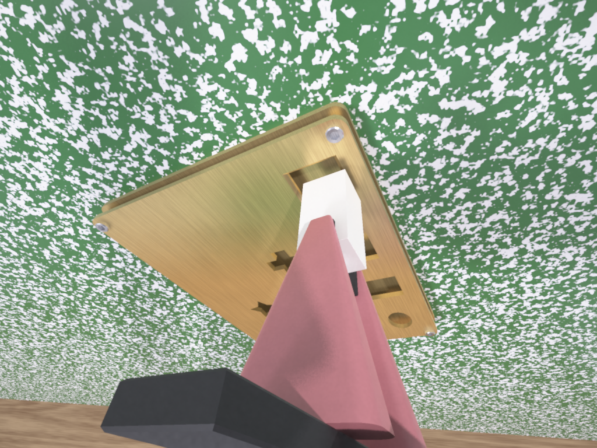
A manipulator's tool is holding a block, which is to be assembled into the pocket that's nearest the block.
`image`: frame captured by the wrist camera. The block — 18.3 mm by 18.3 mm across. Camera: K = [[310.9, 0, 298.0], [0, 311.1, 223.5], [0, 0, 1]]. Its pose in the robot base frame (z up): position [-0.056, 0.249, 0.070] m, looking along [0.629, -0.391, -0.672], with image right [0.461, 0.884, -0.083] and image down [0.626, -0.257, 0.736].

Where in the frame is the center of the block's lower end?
(332, 192)
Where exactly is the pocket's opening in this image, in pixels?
(320, 186)
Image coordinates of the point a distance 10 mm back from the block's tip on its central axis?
(332, 208)
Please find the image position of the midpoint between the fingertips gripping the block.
(335, 240)
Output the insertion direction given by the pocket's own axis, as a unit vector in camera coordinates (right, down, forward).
[0.08, -0.74, 0.67]
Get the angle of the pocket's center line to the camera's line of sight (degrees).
41 degrees
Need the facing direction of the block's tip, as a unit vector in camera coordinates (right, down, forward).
[0.08, -0.73, 0.68]
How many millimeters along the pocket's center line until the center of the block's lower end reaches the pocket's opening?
4.2 mm
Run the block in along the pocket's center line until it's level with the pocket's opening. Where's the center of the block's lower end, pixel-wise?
(332, 185)
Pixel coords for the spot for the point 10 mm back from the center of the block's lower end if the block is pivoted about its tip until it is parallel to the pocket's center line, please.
(332, 208)
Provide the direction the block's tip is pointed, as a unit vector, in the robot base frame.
[0.00, -0.01, -1.00]
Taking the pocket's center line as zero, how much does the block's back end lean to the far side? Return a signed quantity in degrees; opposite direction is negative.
-1
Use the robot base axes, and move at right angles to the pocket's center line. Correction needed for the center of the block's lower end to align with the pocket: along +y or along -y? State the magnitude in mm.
-y, 4.9 mm
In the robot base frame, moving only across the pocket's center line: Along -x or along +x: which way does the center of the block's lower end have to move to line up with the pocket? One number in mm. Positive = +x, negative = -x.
-1.9
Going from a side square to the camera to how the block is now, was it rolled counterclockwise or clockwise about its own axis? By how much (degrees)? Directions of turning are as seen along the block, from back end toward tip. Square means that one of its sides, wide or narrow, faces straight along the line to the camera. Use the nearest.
counterclockwise, 23 degrees
